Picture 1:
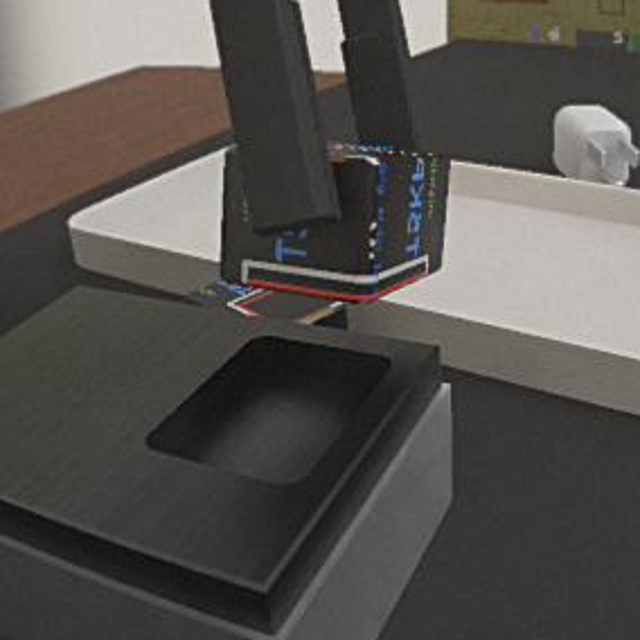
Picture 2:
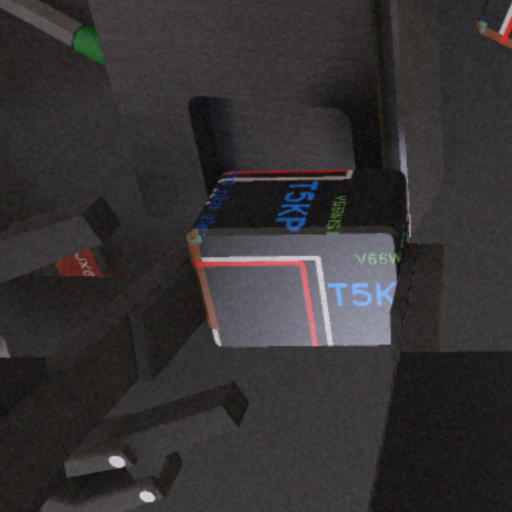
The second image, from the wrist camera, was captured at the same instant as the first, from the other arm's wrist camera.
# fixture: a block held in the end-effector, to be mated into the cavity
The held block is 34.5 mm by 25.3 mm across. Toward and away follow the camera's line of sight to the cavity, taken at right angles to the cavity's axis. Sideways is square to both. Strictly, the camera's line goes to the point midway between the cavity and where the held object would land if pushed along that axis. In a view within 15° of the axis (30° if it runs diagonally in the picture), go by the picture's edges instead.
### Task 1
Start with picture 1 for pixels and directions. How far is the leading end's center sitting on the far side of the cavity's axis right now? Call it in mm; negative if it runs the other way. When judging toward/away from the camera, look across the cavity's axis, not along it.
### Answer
12.2

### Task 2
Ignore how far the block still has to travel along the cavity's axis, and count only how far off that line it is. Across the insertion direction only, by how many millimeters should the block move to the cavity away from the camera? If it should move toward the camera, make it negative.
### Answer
-12.2 mm

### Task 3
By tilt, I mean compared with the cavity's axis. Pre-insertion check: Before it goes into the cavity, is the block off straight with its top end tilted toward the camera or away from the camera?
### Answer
Its top end is tilted 12.7° away from the camera.

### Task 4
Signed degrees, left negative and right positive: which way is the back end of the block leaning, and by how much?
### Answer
+8.0°

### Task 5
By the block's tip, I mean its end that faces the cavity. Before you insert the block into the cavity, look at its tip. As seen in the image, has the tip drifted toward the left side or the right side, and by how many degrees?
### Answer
The left side, 8.0 degrees

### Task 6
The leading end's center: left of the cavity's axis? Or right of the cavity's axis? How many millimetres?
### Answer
right, 12.2 mm

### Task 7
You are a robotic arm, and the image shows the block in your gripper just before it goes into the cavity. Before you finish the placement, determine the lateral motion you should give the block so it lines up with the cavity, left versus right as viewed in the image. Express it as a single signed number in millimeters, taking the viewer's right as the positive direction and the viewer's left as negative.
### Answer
-12.2 mm

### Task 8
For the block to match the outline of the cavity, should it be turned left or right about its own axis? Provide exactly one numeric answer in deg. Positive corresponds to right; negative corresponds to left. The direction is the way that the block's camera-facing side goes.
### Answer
0.0
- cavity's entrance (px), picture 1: (273, 399)
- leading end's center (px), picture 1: (337, 276)
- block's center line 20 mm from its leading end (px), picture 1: (345, 153)
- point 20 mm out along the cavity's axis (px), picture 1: (259, 284)
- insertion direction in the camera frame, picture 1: [0.03, 0.89, 0.46]
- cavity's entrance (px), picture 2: (274, 162)
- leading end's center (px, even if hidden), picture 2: (320, 226)
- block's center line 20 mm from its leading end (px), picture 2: (301, 290)
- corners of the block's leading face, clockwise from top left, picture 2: (224, 173), (401, 171), (408, 274), (246, 276)
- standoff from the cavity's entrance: 14.6 mm
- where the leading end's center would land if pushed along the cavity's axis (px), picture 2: (349, 189)
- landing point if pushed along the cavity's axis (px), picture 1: (343, 354)
